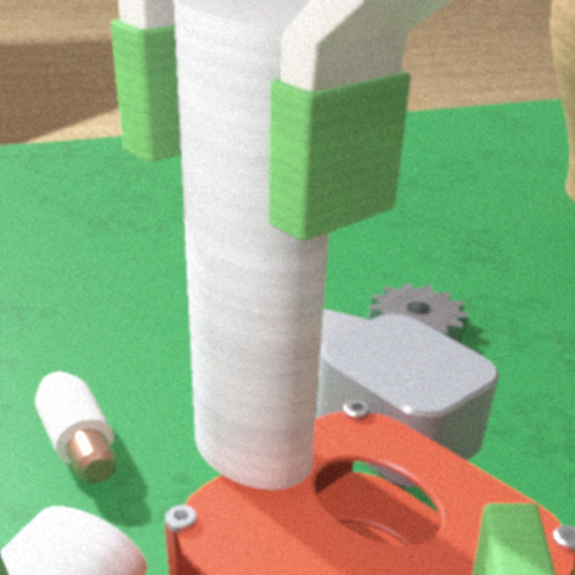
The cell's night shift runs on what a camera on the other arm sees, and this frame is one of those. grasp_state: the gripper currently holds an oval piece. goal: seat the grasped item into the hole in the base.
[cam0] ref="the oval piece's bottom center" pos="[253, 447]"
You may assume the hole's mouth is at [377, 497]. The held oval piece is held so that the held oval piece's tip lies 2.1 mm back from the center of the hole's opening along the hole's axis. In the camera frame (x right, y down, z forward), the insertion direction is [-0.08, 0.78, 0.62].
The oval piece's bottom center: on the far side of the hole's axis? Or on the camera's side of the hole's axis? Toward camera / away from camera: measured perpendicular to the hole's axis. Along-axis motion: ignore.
far side
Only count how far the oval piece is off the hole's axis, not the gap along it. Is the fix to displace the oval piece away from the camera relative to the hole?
No
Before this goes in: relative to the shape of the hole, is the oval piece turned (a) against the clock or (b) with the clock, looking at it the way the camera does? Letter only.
b
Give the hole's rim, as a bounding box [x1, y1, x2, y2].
[315, 456, 442, 543]
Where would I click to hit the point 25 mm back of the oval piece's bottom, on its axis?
[254, 359]
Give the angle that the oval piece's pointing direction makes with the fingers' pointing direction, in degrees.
0
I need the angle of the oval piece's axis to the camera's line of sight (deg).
50
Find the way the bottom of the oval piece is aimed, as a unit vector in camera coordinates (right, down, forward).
[-0.08, 0.78, 0.62]
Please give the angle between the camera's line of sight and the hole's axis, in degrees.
47
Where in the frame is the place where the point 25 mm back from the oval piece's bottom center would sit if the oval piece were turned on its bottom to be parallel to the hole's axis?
[254, 359]
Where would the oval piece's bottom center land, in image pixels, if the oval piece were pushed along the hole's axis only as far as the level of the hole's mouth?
[253, 454]
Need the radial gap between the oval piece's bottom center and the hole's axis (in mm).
31.8
